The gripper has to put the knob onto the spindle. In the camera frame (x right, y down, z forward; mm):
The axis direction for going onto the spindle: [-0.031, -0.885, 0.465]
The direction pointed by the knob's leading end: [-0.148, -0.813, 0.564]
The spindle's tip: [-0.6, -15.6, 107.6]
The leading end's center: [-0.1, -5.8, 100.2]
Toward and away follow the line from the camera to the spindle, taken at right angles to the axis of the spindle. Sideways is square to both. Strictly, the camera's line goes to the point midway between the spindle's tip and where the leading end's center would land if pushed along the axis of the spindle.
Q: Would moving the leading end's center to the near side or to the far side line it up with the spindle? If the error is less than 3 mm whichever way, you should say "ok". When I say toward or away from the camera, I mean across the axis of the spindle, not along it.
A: ok

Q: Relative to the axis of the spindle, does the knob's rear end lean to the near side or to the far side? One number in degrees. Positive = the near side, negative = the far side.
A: 7

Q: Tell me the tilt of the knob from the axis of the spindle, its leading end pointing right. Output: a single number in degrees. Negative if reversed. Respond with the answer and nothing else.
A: -7
